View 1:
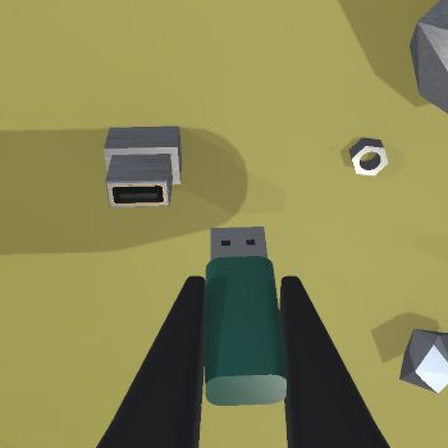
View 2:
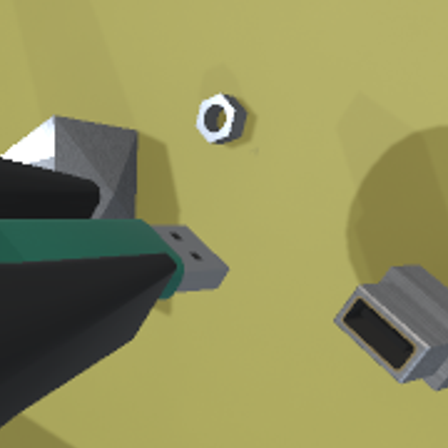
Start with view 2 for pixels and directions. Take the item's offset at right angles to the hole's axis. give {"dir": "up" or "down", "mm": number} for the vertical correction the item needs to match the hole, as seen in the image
{"dir": "down", "mm": 15.4}

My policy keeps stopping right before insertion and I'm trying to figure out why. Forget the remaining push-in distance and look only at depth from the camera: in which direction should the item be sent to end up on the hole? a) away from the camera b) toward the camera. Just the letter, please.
b

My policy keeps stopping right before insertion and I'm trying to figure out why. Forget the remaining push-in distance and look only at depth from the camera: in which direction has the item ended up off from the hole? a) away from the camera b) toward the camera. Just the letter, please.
a

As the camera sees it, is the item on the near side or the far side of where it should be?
the far side
